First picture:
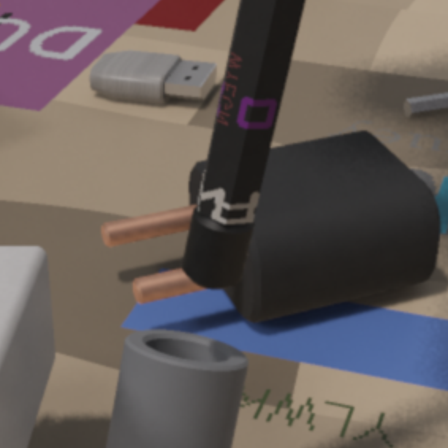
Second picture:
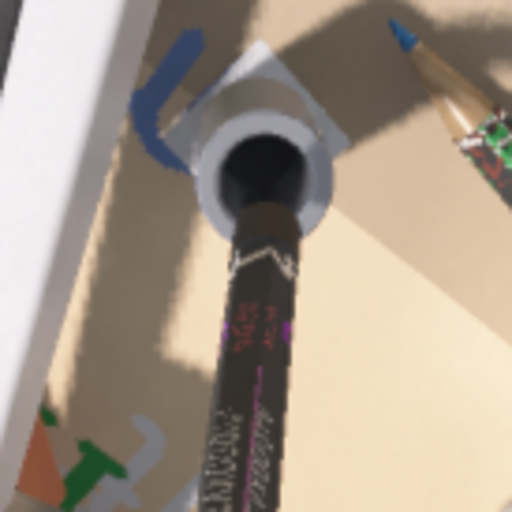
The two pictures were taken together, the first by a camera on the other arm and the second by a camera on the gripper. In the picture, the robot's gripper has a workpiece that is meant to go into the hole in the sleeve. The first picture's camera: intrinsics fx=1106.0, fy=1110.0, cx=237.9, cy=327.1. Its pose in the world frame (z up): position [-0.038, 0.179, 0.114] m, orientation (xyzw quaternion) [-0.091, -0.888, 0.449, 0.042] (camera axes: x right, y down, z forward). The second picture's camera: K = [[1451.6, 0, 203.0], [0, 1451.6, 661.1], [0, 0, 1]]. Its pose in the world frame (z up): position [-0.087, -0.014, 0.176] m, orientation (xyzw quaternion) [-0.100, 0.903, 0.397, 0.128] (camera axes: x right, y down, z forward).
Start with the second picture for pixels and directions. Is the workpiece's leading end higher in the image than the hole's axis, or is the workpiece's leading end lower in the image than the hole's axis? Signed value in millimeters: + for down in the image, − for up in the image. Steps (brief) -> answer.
Leading end at (268, 228), hole at (265, 182)
Gap along the axis ≈ 9.6 mm
Pushed straight in, it lands at (264, 210)
Its miss has a component of 27.9 px down in the image
Scale that way ≈ 9.16 px/mm
Offset = 27.9 / 9.16 = 3.0 mm
=> 3.0
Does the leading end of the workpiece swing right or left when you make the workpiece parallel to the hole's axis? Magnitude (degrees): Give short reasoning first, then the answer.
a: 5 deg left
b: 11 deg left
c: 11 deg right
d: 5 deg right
Leading end at (268, 228)
30 mm back along its center line: (250, 390)
If it were straight, that would be at (281, 299)
The difference has a component of 29.0 px left
At about 10.98 px/mm, that's 29.0 / 10.98 = 2.6 mm
Its rear end leans asin(2.6 / 30) = 5° that way, so its leading end points right
=> a
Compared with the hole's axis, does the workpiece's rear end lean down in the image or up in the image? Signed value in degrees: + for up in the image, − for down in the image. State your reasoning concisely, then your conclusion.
Leading end at (268, 228)
30 mm back along its center line: (250, 390)
If it were straight, that would be at (281, 299)
The difference has a component of 94.8 px down in the image
At about 10.81 px/mm, that's 94.8 / 10.81 = 8.8 mm
Its rear end leans asin(8.8 / 30) = 17° that way, so its leading end points up in the image
=> -17
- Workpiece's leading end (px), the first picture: (210, 278)
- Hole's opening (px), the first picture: (187, 347)
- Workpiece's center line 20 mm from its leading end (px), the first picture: (245, 121)
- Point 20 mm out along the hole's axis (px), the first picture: (217, 187)
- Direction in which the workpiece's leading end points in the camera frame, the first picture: [-0.21, 0.84, 0.51]
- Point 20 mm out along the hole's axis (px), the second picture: (273, 219)
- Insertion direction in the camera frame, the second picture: [0.00, -0.47, 0.88]
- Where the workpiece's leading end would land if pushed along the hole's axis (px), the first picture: (195, 354)
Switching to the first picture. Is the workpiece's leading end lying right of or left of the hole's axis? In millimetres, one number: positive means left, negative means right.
-1.1
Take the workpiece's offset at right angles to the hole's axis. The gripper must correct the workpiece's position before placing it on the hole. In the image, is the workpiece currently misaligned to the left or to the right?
To the right
